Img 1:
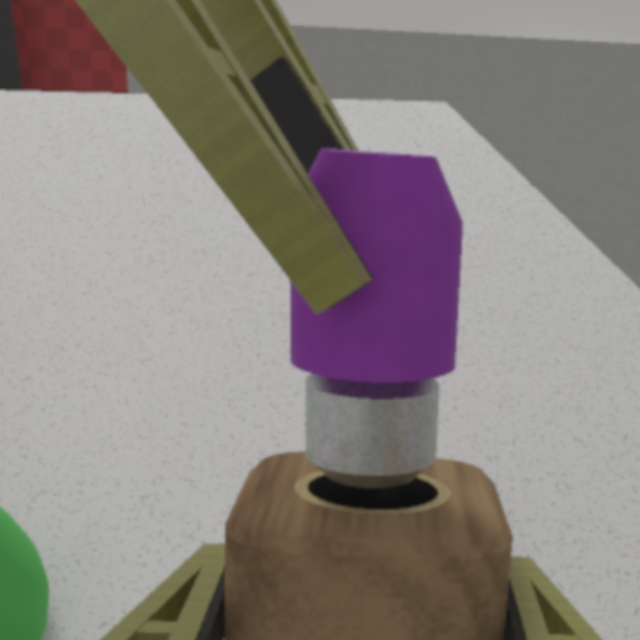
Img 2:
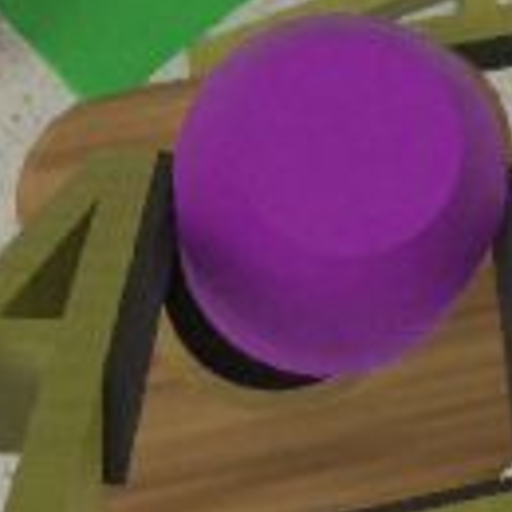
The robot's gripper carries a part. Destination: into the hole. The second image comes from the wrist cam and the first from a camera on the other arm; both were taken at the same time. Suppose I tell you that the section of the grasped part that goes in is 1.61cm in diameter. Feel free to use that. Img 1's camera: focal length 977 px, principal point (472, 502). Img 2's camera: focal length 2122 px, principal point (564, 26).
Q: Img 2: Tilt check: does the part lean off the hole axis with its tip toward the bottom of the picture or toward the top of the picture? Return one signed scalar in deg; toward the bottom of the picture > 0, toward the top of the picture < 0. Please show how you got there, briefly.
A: Tip at (319, 266)
30 mm back along its center line: (341, 173)
If it were straight, that would be at (320, 167)
The difference has a component of 5.0 px toward the bottom of the picture
At about 16.36 px/mm, that's 5.0 / 16.36 = 0.3 mm
Its tail end leans asin(0.3 / 30) = 1° that way, so its tip points toward the top of the picture
=> -1

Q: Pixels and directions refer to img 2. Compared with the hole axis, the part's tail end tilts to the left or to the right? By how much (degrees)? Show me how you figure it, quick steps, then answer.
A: Tip at (319, 266)
30 mm back along its center line: (341, 173)
If it were straight, that would be at (320, 167)
The difference has a component of 21.7 px to the right
At about 16.89 px/mm, that's 21.7 / 16.89 = 1.3 mm
Its tail end leans asin(1.3 / 30) = 2° that way, so its tip points to the left
=> right, 2 degrees

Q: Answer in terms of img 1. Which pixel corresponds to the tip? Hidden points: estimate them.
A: (370, 472)

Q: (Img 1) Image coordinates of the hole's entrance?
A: (373, 489)

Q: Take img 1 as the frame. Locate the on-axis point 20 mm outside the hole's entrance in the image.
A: (380, 334)

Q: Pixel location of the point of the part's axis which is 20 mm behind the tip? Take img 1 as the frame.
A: (374, 312)

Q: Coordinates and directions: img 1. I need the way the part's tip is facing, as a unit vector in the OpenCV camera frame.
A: [-0.06, 0.94, 0.35]

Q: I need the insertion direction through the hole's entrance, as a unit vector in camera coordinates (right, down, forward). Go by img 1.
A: [-0.08, 0.95, 0.31]

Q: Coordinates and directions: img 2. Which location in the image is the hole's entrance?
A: (277, 277)

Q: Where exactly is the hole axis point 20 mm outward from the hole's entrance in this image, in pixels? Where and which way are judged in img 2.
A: (271, 218)

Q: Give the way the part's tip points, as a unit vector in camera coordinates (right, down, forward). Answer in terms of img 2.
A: [-0.15, 0.29, 0.94]

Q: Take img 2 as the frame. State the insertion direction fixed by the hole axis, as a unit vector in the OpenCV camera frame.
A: [-0.11, 0.30, 0.95]

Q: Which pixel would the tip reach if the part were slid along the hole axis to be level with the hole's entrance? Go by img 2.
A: (319, 274)

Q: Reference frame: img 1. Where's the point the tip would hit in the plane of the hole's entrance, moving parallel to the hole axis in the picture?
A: (369, 496)

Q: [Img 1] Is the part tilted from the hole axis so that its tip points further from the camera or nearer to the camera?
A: further

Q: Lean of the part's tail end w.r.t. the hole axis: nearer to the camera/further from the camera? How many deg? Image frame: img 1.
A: nearer, 2 degrees
